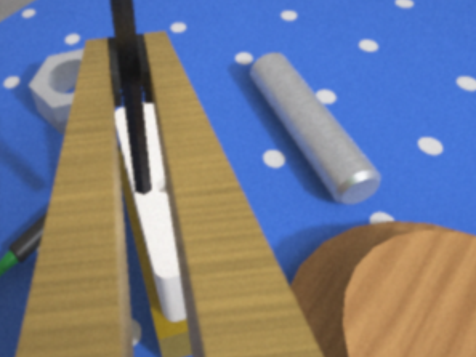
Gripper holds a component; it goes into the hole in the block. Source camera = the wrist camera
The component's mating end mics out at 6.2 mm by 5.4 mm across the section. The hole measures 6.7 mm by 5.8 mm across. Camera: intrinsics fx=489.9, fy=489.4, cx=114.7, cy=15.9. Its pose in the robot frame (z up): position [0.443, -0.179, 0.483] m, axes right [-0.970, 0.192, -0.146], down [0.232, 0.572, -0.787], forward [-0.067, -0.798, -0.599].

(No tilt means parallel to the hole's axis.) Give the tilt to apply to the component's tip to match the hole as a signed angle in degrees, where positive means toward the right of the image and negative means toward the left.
+3°
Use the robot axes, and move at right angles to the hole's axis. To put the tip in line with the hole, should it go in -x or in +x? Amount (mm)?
-x, 8 mm
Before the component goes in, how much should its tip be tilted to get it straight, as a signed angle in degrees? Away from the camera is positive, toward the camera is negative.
+5°
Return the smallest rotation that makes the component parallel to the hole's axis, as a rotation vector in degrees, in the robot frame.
[-4, 3, 0]
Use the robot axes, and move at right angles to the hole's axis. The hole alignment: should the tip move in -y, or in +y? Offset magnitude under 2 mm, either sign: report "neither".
-y
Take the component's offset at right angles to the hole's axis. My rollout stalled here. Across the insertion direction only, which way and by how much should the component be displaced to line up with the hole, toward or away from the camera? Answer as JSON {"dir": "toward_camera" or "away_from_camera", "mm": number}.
{"dir": "away_from_camera", "mm": 6}
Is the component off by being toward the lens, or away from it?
Toward the lens, 6 mm.
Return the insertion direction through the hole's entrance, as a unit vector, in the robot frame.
[0.00, 0.00, -1.00]
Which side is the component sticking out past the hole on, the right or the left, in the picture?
left
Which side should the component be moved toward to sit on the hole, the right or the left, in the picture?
right
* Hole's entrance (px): (165, 185)
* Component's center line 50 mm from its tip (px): (128, 57)
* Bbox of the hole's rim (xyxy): [156, 177, 175, 193]
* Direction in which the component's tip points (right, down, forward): [0.11, 0.84, 0.53]
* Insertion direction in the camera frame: [0.15, 0.79, 0.60]
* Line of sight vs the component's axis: 38 degrees
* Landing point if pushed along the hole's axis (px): (146, 206)
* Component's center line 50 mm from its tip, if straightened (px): (120, 69)
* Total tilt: 6 degrees
